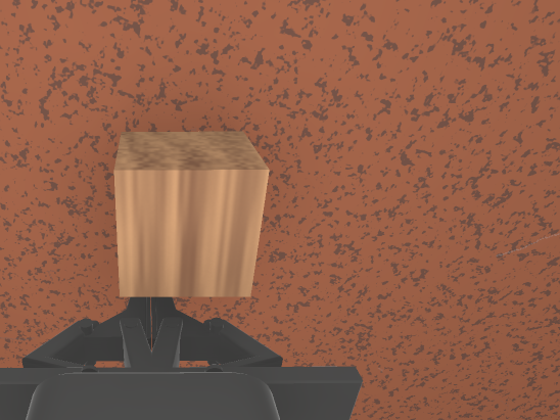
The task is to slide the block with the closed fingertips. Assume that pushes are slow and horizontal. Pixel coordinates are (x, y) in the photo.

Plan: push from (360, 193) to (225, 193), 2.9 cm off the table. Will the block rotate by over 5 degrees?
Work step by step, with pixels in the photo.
In the photo, it goes mostly left.
The center of mass is at (183, 211). Projected to the push's height, it's at (186, 227).
The push's line passes above the center of mass.
Pushing left, above the center of mass, turns it counterclockwise.
Answer: Yes
